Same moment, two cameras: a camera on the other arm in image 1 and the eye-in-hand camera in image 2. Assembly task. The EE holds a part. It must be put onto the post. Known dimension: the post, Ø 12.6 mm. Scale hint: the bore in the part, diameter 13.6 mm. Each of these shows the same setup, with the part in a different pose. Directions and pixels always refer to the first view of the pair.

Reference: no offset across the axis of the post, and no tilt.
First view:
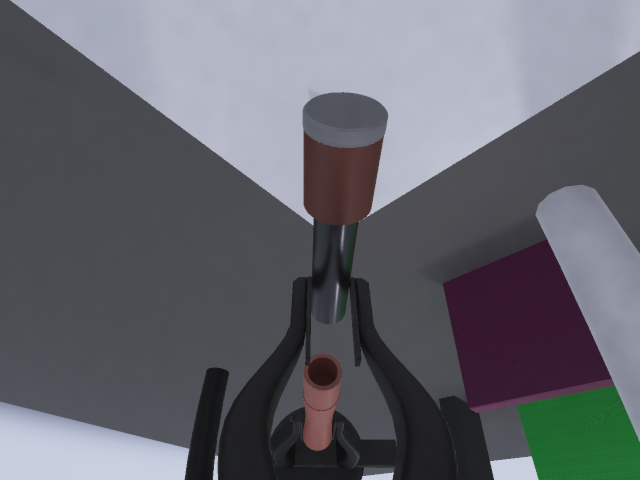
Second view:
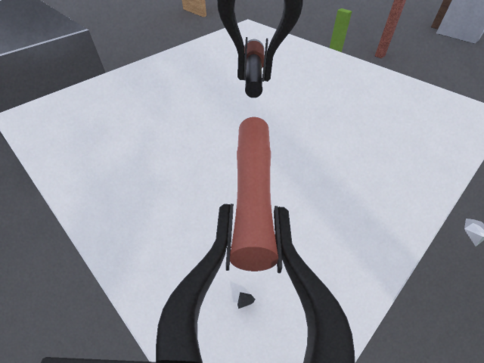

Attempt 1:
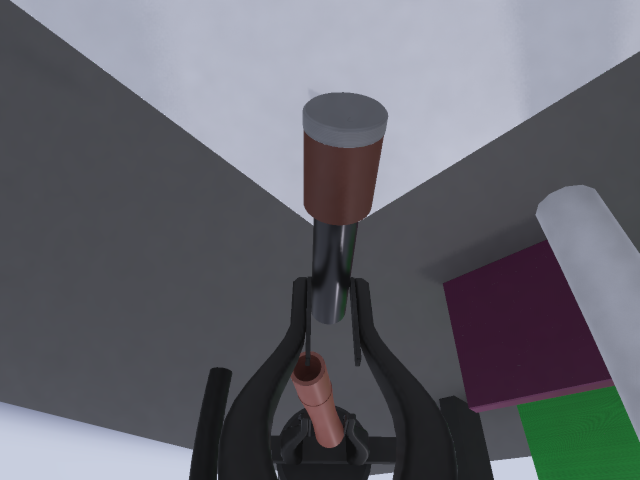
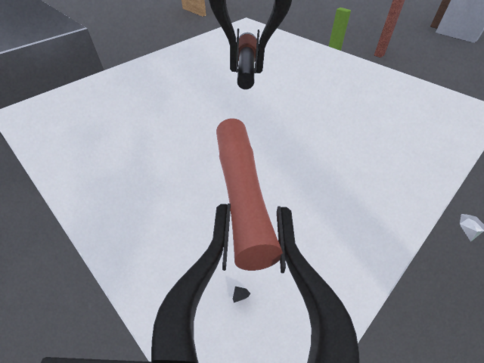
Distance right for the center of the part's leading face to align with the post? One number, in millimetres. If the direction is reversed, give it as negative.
7.4
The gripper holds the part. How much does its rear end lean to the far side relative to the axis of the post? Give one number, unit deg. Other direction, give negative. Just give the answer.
-1
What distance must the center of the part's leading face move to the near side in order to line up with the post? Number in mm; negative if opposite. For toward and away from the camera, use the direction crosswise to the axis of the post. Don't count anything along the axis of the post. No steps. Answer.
4.4
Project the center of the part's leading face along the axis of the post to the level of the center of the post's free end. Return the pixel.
x=308, y=298

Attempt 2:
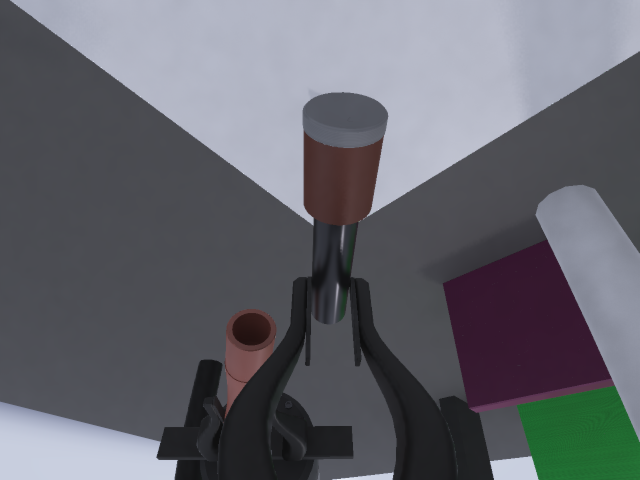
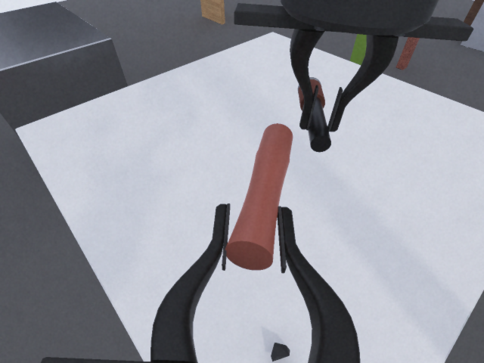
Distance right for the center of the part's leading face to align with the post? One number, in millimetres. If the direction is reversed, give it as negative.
27.7
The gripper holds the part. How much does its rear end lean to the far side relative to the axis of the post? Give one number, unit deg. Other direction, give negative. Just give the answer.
-1
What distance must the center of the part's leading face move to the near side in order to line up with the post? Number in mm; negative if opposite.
-3.5
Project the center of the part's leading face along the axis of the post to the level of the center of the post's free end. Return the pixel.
x=250, y=322

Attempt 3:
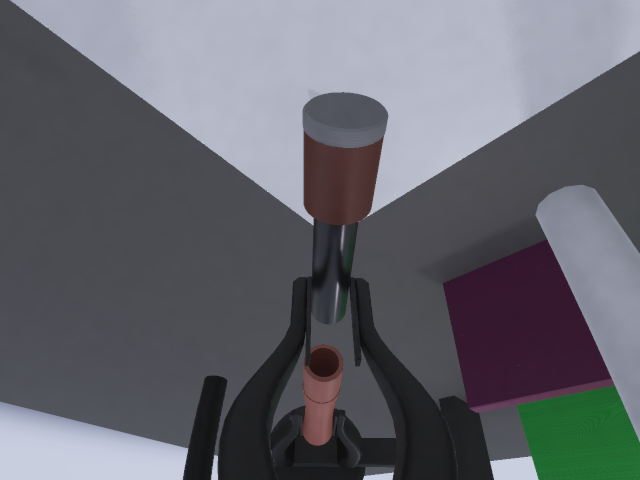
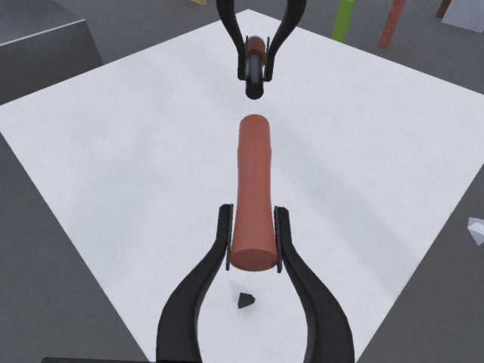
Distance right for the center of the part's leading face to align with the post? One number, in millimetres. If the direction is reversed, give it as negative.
0.0
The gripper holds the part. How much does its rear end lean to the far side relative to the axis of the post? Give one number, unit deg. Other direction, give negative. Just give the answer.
0
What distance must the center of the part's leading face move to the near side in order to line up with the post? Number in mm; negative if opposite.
0.1
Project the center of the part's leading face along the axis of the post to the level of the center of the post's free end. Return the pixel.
x=328, y=309
